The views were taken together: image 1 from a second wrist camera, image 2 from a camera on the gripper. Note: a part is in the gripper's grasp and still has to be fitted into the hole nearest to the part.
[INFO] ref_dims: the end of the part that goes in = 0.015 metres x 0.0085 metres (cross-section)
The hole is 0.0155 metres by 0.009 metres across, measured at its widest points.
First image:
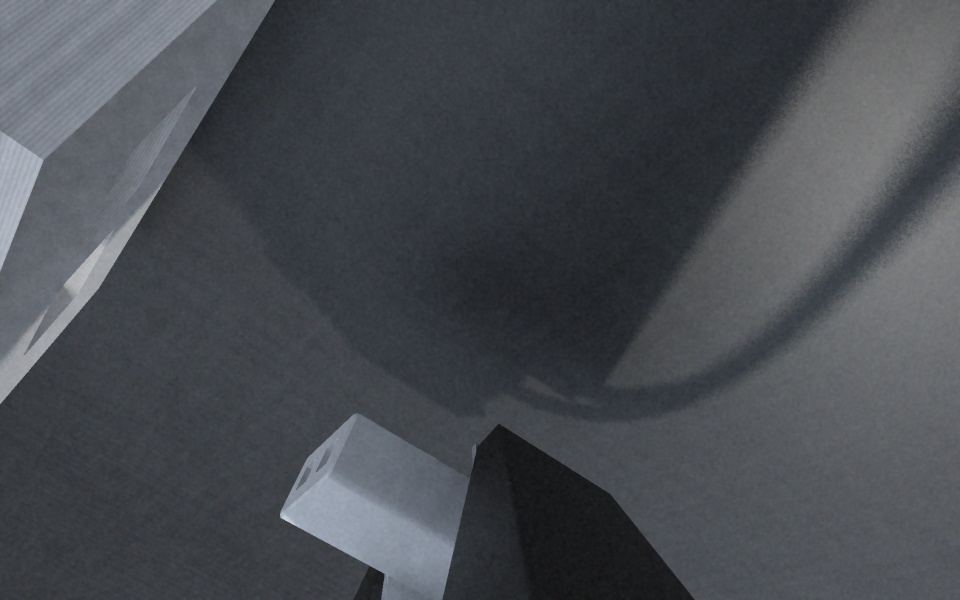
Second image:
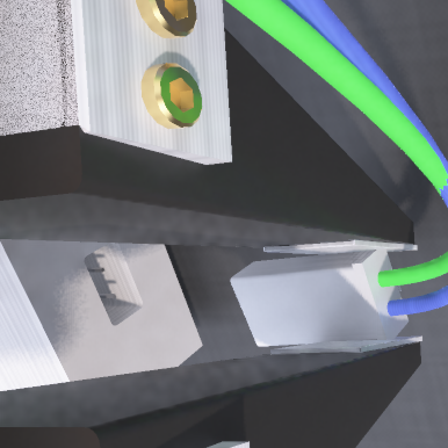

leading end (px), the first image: (316,465)
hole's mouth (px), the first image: (68,293)
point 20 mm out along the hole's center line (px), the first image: (247,406)
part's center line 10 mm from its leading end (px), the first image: (391,507)
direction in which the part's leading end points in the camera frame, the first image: [-0.81, -0.53, -0.23]
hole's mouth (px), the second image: (115,283)
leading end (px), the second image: (255,304)
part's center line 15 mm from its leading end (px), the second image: (322,298)
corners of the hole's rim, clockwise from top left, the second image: (82,258), (116,238), (144,306), (113,327)
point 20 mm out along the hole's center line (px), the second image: (199,284)
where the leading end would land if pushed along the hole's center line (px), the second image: (125,300)
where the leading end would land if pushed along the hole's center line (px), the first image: (62,306)

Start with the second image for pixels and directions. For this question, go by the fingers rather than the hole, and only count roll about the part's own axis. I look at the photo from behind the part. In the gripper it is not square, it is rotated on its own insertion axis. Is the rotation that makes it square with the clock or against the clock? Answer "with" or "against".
with

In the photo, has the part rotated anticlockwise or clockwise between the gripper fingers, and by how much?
It has rotated 25° anticlockwise between the fingers.

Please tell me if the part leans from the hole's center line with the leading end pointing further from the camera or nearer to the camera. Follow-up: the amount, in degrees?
3° further

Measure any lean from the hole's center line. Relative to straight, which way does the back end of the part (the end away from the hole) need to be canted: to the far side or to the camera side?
Far side

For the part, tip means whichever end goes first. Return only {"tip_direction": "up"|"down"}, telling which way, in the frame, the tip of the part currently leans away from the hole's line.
{"tip_direction": "down"}

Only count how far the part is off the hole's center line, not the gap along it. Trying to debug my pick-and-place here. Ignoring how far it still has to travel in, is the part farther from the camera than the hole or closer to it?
Farther

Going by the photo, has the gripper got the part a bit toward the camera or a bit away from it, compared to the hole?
A bit away from the camera, 3 mm.

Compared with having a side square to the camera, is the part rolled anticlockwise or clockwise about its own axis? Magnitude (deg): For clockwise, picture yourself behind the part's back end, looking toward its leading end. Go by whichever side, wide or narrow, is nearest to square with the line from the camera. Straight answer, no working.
24° anticlockwise

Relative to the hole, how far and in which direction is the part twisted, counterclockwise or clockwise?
It's twisted 2° clockwise.

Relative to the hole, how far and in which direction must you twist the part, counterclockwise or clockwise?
Twist it 2° counterclockwise.

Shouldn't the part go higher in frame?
Yes

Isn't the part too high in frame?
No

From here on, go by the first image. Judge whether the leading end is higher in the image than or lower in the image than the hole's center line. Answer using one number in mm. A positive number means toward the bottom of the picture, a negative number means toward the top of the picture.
+1
